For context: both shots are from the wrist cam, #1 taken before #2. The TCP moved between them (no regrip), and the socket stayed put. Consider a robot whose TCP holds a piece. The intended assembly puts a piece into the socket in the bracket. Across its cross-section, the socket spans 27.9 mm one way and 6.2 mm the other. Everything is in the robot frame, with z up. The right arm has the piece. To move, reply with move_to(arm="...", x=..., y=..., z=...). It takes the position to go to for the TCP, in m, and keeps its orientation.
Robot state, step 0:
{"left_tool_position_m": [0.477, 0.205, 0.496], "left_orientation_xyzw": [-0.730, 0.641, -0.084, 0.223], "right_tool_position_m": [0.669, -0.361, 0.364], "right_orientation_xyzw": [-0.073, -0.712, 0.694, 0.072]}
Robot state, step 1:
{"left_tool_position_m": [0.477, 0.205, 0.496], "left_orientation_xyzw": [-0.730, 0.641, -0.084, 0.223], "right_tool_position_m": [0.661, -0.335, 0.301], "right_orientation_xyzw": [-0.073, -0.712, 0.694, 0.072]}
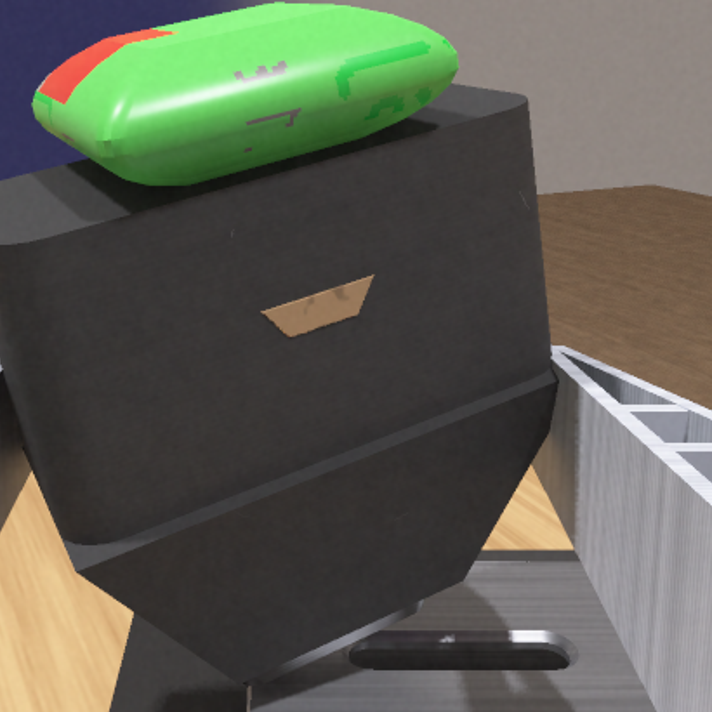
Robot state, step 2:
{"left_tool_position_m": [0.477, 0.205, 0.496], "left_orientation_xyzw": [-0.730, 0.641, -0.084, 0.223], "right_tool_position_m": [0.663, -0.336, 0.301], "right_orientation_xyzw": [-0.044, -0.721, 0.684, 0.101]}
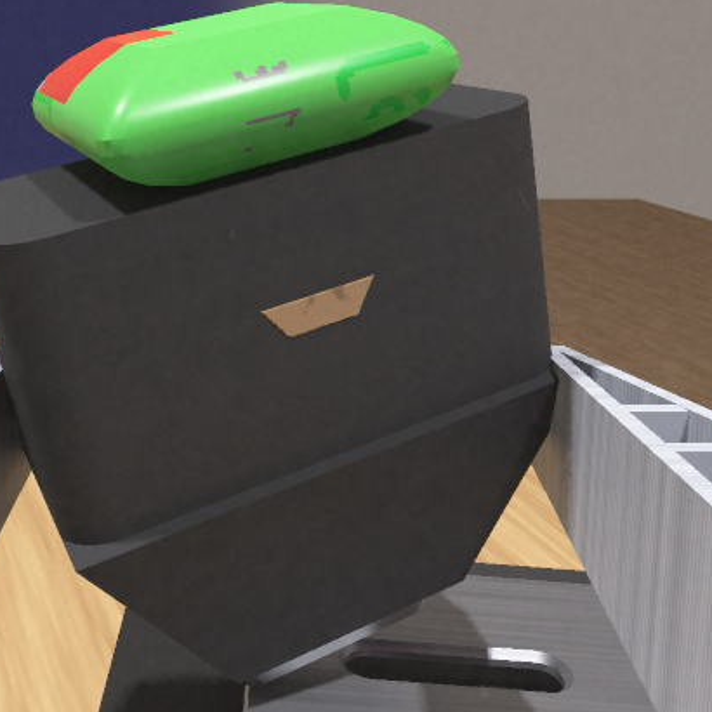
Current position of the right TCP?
[0.663, -0.336, 0.301]

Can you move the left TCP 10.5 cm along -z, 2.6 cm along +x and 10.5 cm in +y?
move_to(arm="left", x=0.503, y=0.310, z=0.391)

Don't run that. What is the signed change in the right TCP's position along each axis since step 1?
[0.002, -0.001, 0.000]
